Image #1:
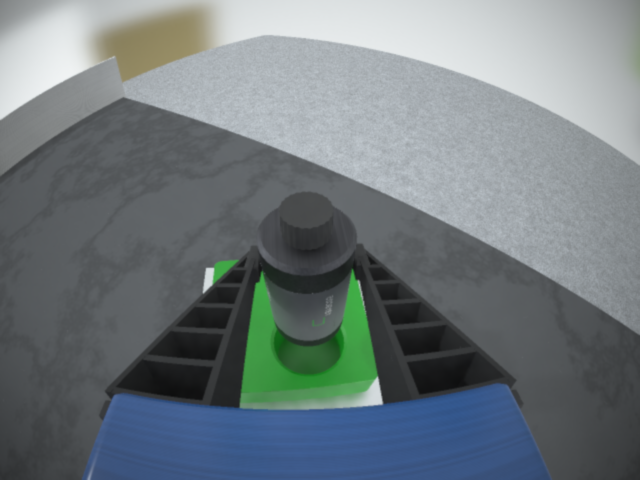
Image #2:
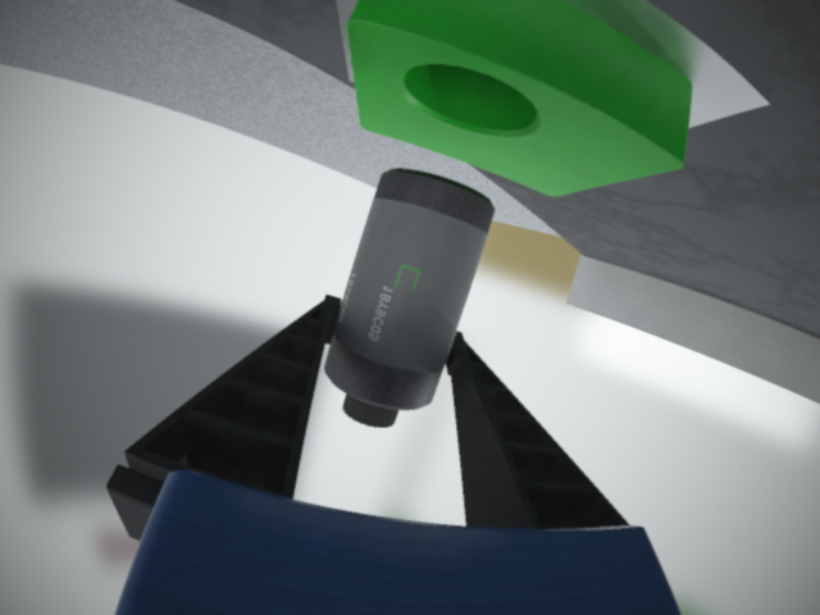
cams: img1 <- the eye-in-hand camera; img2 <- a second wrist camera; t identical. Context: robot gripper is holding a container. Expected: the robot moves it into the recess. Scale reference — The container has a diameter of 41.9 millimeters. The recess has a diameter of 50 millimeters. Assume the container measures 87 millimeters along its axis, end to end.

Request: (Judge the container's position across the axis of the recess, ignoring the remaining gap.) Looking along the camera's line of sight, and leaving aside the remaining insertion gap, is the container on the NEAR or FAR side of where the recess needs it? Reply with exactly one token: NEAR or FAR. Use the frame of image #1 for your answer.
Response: FAR

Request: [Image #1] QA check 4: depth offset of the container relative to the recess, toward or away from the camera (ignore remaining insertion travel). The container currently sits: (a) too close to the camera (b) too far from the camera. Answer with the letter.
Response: b
